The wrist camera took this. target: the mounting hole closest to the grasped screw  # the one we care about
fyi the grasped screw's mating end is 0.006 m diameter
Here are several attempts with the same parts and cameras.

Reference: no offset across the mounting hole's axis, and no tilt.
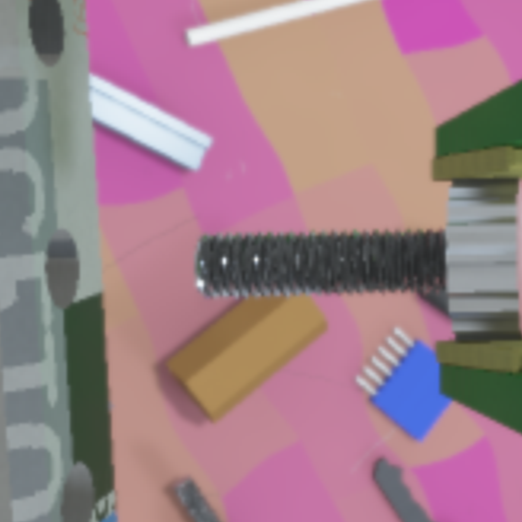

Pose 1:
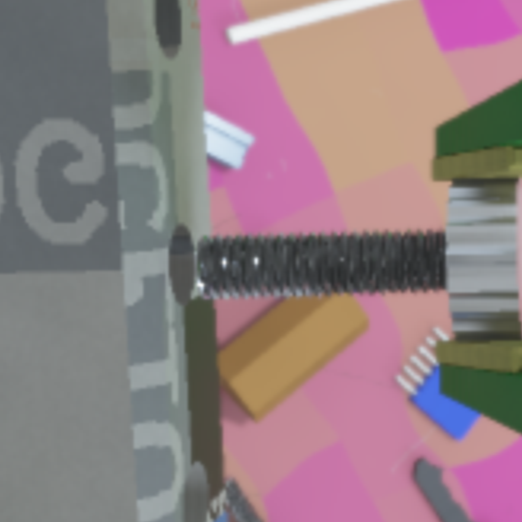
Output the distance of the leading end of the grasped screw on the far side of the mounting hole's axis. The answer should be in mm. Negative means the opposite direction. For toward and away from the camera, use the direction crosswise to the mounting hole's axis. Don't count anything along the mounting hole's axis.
0

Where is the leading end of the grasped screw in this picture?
(203, 267)

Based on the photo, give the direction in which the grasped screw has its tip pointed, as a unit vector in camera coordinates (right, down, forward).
[-0.99, 0.03, 0.13]

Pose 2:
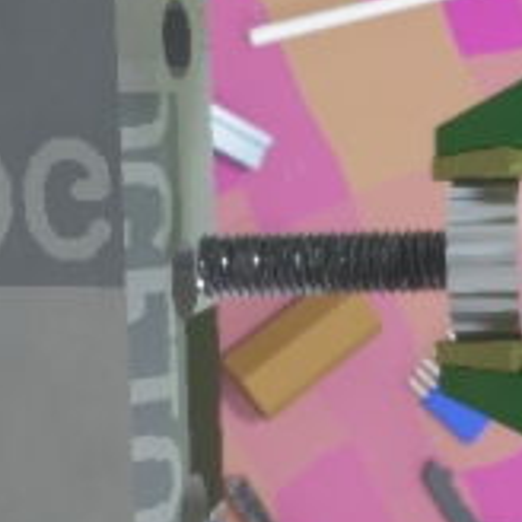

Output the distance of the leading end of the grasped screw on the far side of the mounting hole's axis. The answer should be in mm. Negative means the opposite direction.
-2

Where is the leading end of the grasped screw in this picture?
(203, 265)

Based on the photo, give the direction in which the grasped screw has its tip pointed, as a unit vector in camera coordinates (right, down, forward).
[-0.99, 0.02, 0.13]

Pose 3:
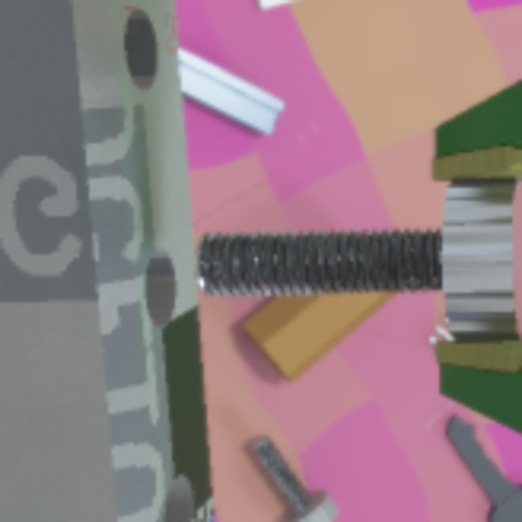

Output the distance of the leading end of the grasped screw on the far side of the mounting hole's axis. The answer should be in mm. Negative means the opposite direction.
-2

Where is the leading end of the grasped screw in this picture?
(205, 264)

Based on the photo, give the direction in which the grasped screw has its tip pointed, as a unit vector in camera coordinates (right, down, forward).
[-0.99, 0.02, 0.17]

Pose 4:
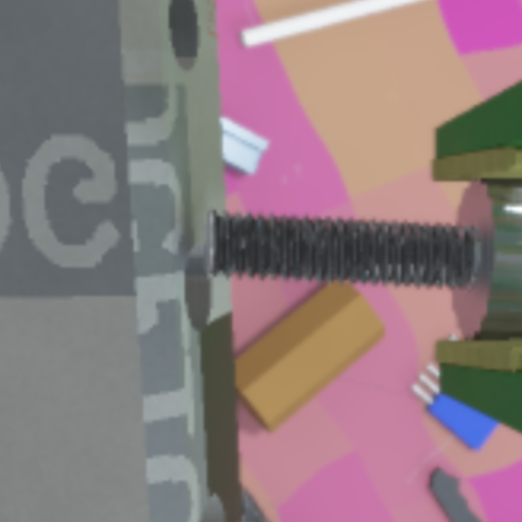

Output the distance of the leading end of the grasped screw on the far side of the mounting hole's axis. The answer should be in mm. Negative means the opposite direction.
-2

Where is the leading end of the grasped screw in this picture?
(206, 243)

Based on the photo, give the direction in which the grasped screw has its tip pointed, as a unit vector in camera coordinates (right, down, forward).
[-0.97, -0.06, -0.24]

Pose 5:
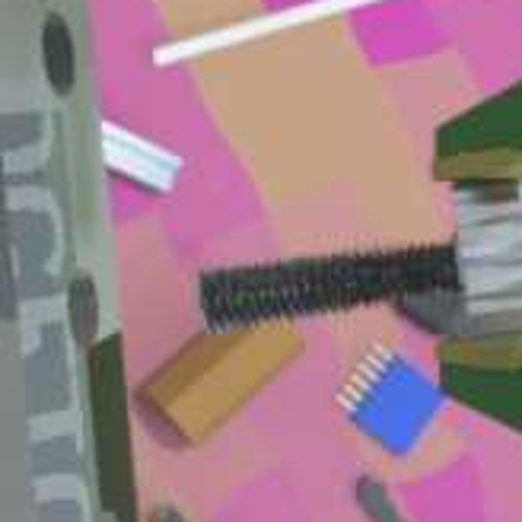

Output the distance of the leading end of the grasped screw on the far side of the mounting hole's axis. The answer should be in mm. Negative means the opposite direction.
+1

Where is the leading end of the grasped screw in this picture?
(202, 302)

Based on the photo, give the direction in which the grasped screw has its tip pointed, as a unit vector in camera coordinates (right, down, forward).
[-0.99, 0.15, 0.00]

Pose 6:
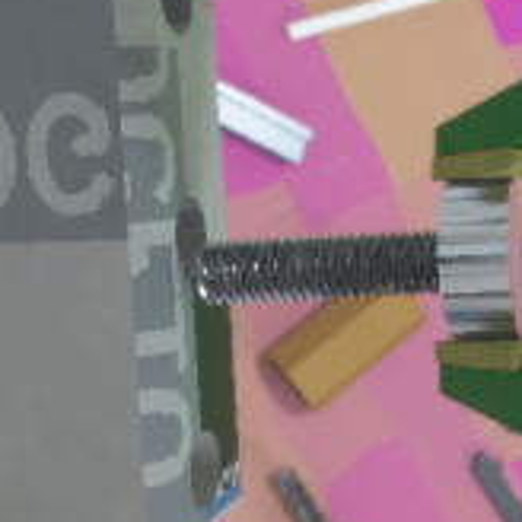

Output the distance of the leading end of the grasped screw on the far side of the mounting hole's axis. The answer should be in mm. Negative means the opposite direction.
-1

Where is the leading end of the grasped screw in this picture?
(207, 273)

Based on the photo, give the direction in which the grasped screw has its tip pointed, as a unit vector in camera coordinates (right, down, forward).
[-0.98, 0.05, 0.20]

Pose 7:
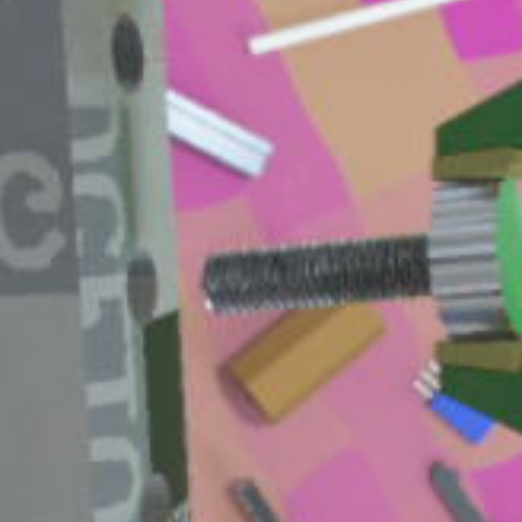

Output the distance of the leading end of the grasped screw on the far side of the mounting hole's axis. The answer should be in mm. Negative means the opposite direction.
-2

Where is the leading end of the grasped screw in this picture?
(213, 283)

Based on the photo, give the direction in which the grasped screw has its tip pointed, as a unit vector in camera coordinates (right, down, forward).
[-0.96, 0.09, 0.27]
